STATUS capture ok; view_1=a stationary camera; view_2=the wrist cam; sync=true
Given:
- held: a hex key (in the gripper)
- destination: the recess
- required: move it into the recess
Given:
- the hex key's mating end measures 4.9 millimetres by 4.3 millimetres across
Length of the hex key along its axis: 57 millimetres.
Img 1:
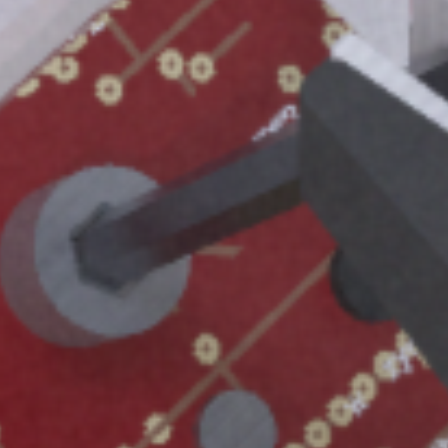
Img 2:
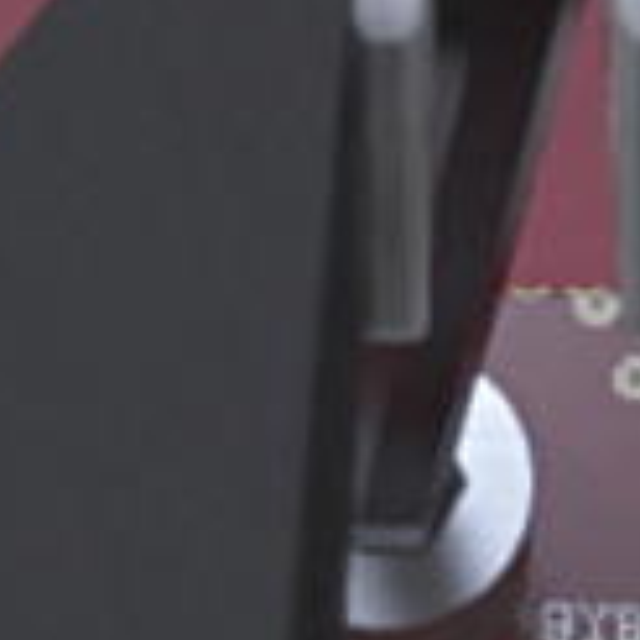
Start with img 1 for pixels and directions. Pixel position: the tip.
(115, 247)
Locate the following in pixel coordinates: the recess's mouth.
(112, 250)
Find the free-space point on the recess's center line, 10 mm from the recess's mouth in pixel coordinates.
(170, 229)
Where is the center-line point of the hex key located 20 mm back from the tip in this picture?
(261, 179)
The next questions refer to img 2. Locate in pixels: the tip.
(388, 474)
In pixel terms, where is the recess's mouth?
(386, 481)
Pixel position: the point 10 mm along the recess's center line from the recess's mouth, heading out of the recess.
(378, 375)
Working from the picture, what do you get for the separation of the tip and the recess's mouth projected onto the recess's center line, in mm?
0.4 mm
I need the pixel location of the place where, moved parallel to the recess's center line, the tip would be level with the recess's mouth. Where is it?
(388, 479)
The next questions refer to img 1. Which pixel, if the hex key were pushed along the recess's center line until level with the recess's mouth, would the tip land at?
(112, 248)
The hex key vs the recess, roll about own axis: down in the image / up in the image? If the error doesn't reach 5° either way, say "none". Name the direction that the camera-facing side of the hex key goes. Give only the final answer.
none
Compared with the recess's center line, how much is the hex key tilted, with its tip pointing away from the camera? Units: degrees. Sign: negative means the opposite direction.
-6.8
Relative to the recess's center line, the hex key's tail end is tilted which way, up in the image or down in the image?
up
